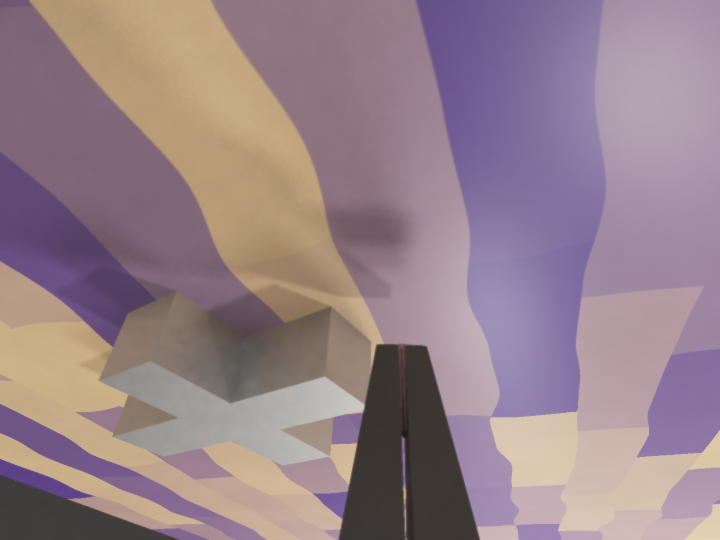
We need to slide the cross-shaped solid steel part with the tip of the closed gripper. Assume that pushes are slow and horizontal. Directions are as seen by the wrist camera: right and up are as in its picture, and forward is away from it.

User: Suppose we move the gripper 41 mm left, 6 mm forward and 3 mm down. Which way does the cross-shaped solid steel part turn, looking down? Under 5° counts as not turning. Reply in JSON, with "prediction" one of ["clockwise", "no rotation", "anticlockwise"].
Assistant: {"prediction": "anticlockwise"}
